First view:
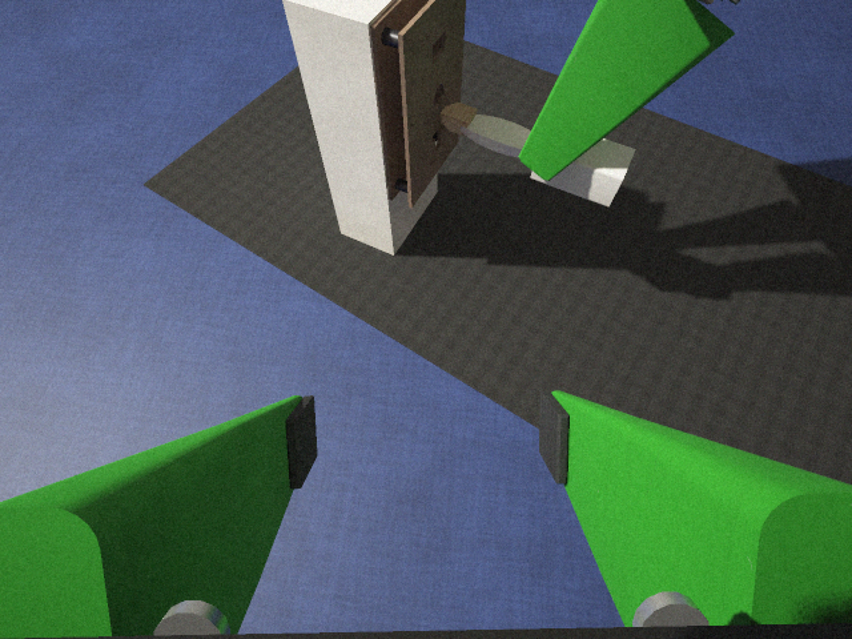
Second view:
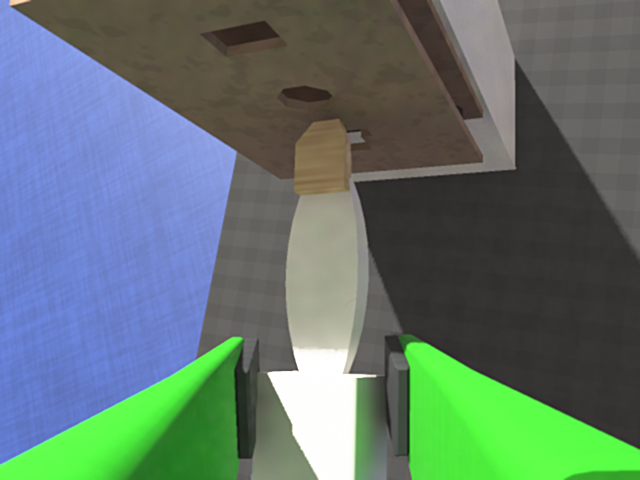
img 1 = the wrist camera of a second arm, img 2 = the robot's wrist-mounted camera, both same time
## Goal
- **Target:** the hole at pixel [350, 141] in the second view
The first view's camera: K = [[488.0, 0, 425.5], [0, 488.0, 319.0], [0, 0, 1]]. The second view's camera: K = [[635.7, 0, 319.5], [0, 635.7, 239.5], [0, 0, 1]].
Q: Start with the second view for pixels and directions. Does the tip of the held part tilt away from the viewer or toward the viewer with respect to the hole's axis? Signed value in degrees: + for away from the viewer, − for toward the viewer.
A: -1.6
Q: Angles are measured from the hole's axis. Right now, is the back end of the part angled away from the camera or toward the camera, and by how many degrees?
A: Away from the camera, 1.6 degrees
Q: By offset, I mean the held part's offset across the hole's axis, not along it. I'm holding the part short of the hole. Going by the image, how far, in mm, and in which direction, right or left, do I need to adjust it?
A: 3.7 mm, right
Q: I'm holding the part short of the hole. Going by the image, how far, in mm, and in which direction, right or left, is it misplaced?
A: 3.7 mm, left
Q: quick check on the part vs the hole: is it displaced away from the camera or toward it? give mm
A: toward the camera, 10.8 mm
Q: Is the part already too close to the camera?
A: Yes
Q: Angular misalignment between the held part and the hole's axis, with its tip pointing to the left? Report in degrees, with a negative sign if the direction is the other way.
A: 1.5
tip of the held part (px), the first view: (442, 115)
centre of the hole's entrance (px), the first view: (438, 138)
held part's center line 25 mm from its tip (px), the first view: (499, 135)
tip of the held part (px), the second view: (331, 125)
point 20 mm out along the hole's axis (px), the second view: (345, 243)
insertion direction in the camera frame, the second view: [0.06, -0.98, 0.21]
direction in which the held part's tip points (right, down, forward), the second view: [0.03, -0.98, 0.18]
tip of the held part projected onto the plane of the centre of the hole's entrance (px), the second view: (331, 117)
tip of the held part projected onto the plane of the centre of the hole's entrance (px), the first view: (439, 114)
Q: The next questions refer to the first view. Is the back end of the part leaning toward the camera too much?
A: No
